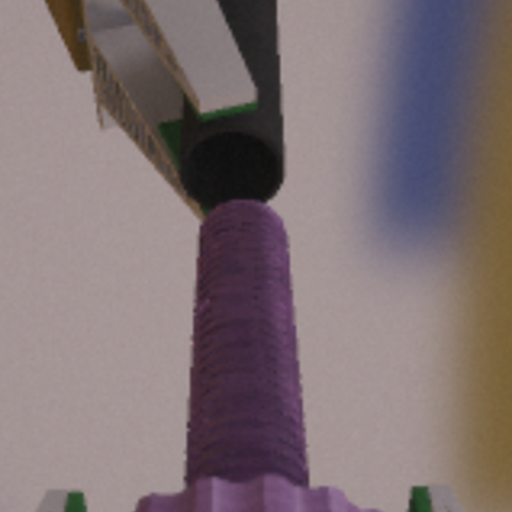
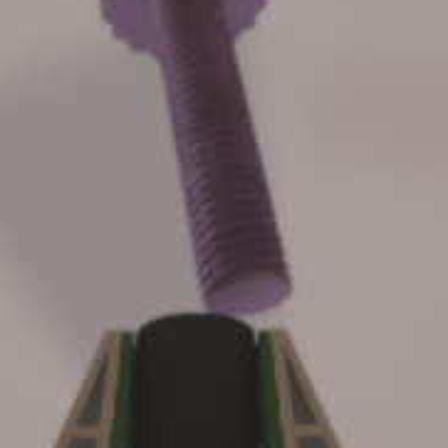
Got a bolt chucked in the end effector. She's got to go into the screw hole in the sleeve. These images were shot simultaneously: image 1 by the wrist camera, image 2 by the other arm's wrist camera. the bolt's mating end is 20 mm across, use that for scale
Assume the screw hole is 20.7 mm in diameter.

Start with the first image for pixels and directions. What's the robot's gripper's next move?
Swing the bolt's back end 8° further from the camera, pivoting on its leading end. Shift the bolt 3 mm to the left and 11 mm nearer to the camera. Then guide it straight in.
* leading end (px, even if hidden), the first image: [242, 235]
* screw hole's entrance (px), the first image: [231, 172]
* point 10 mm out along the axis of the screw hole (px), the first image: [231, 200]
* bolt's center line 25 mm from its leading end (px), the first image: [243, 303]
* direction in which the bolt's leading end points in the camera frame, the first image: [0.00, -0.62, 0.78]
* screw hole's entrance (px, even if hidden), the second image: [196, 334]
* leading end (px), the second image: [248, 299]
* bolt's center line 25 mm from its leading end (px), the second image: [227, 199]
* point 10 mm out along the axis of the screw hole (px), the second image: [195, 288]
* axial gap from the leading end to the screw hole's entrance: 8 mm
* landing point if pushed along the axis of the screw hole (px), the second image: [250, 337]
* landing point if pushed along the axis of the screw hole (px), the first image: [242, 211]

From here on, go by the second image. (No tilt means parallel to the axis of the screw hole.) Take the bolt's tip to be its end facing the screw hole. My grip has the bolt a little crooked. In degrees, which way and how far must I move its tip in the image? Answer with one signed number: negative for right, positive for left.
8°

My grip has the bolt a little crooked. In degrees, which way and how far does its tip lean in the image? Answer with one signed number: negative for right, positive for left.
-8°
